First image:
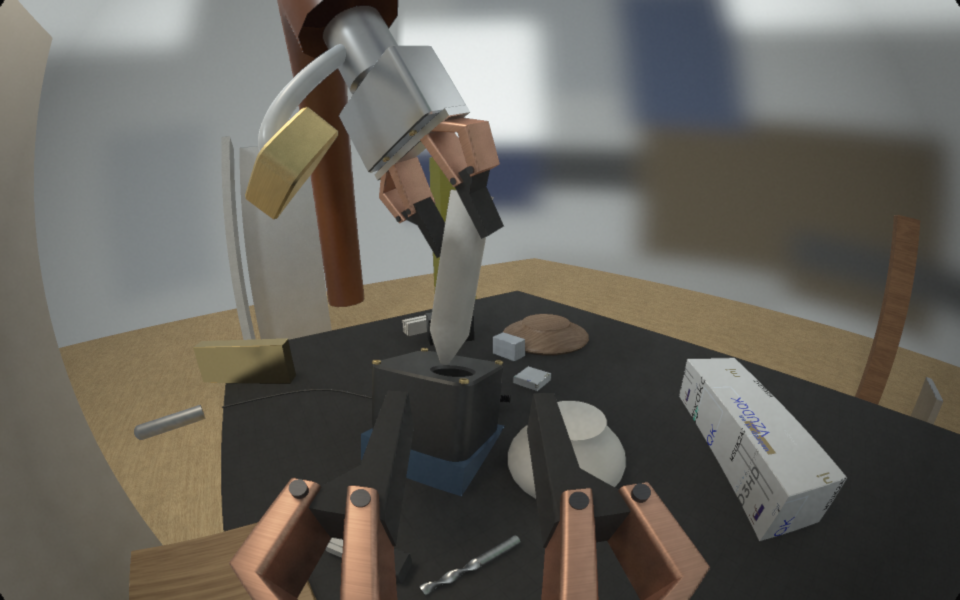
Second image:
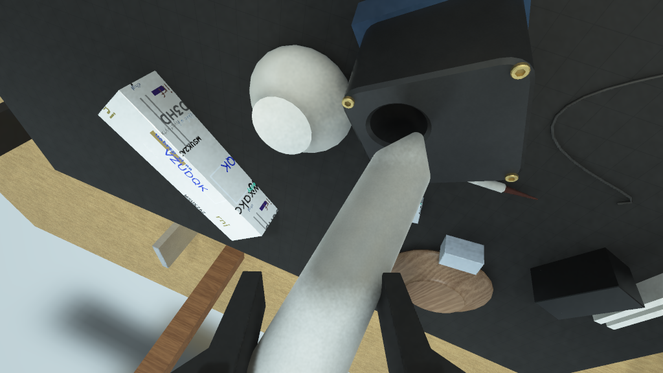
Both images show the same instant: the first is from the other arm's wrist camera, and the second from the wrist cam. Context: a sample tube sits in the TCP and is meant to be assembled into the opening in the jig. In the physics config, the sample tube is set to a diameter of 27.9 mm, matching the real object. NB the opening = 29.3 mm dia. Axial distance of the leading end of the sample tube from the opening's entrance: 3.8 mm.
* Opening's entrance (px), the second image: [397, 128]
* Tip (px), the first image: [444, 362]
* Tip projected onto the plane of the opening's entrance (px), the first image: [444, 367]
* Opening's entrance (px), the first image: [452, 370]
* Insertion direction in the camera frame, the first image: [-0.08, 1.00, 0.04]
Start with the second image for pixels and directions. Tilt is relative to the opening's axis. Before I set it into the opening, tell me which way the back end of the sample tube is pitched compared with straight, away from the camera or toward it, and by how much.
Toward the camera by 7°
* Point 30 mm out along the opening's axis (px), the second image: [389, 175]
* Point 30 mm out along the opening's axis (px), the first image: [455, 329]
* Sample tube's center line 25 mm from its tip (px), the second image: [399, 170]
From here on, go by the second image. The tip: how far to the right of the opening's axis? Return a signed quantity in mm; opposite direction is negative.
10.2
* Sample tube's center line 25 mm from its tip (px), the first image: [449, 331]
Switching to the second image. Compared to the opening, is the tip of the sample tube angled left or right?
Right.
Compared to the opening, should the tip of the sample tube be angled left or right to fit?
Left.
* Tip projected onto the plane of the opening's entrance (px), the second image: [417, 132]
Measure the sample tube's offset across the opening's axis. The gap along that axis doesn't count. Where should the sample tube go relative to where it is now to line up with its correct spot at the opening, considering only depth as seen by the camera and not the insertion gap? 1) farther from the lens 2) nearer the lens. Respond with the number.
2
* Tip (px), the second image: [416, 137]
